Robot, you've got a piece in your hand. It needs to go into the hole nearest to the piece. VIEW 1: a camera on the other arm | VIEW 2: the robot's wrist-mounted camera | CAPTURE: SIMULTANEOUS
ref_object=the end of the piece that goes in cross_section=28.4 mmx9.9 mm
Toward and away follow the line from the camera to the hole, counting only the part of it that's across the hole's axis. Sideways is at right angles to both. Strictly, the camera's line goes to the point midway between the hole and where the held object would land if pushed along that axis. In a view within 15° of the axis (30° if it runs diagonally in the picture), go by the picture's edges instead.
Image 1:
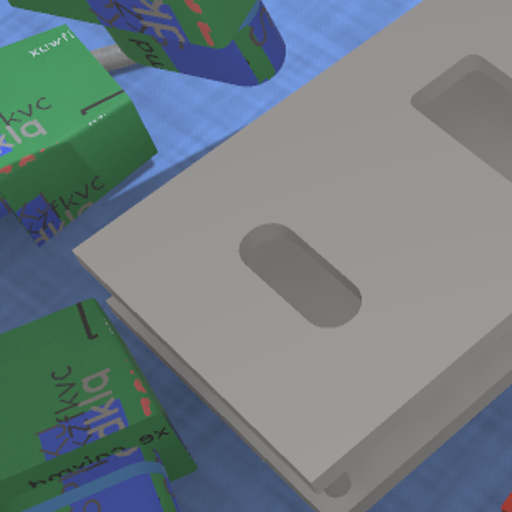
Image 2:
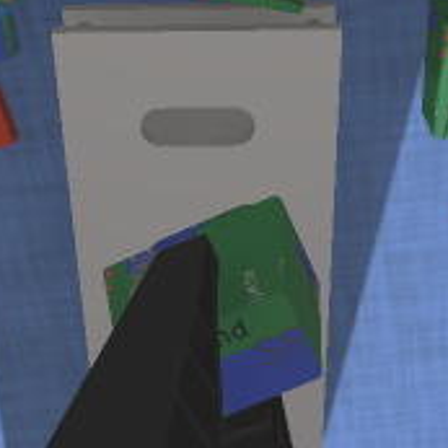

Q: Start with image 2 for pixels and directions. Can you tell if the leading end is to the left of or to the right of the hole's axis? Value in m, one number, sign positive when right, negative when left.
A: +0.004

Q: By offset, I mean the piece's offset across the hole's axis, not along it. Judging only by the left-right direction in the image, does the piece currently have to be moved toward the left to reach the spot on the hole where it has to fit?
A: Yes

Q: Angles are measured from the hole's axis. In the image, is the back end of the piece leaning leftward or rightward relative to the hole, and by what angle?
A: Rightward, 3°

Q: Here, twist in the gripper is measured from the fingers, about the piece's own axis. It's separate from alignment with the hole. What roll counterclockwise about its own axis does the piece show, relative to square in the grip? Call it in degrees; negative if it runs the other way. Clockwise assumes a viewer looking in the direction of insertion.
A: 0

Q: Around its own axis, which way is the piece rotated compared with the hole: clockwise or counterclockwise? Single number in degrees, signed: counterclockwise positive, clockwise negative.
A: +23

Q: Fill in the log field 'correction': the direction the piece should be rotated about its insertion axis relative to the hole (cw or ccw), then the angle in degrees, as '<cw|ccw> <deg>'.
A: cw 23

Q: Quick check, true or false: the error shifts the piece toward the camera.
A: False

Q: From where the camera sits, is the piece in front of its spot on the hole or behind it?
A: behind

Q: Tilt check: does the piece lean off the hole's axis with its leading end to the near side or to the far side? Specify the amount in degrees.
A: far side, 7°
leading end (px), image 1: (205, 51)
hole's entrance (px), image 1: (299, 274)
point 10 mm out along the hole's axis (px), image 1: (285, 241)
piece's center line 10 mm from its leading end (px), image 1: (174, 3)
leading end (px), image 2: (208, 241)
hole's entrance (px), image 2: (197, 127)
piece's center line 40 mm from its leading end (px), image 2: (218, 341)
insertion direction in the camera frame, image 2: [0.00, -0.50, 0.87]
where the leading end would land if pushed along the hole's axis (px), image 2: (212, 131)
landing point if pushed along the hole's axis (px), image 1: (292, 259)

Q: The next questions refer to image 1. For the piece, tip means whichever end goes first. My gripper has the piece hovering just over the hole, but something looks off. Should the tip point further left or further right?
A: Further left.

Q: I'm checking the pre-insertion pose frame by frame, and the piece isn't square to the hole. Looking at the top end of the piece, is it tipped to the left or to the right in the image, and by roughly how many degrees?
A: To the left, about 8°
